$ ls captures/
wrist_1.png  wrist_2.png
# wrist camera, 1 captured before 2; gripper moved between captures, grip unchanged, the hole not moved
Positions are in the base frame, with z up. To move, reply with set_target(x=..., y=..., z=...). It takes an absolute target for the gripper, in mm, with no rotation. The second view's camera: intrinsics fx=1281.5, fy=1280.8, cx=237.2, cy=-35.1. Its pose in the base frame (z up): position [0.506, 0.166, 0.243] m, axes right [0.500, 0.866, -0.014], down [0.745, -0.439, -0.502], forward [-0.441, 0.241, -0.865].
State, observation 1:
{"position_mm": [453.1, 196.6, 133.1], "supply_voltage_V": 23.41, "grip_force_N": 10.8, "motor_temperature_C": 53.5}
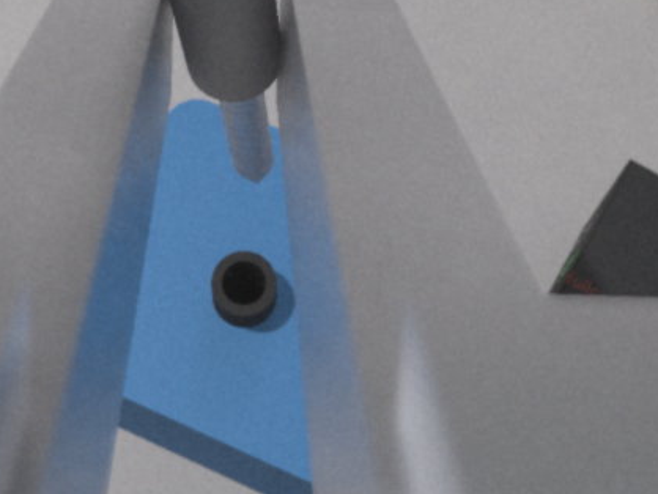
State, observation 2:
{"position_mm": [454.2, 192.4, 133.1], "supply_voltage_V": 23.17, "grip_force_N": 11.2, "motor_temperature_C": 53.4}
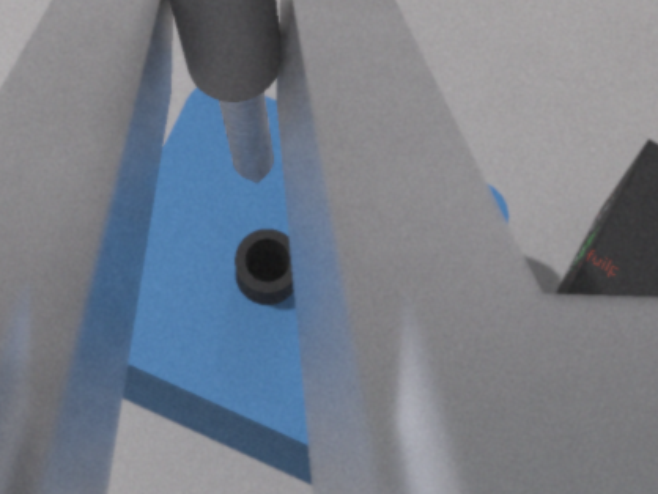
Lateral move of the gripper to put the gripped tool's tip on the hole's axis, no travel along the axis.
set_target(x=458.5, y=191.4, z=133.1)
